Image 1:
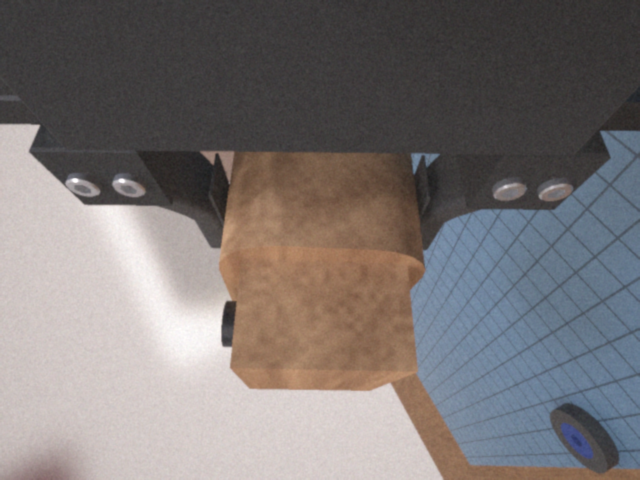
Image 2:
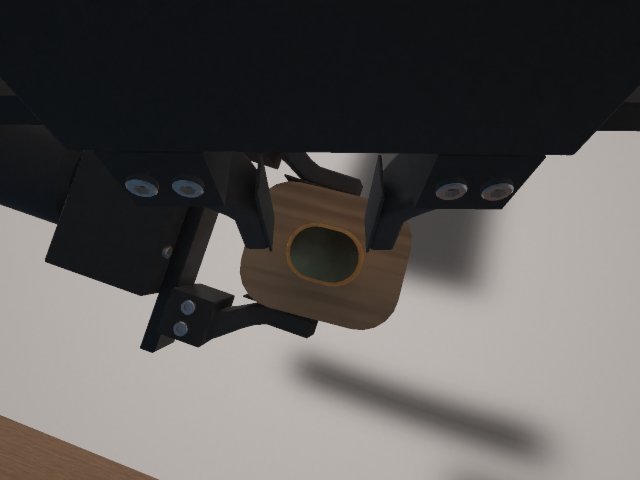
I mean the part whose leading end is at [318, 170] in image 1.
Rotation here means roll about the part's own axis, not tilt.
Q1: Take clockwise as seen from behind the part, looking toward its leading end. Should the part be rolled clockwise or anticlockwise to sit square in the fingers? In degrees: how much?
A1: 4° anticlockwise

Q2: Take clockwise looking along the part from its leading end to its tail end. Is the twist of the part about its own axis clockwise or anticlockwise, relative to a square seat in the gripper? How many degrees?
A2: 4° anticlockwise

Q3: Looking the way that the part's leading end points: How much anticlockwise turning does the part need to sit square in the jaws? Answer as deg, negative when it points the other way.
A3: 4
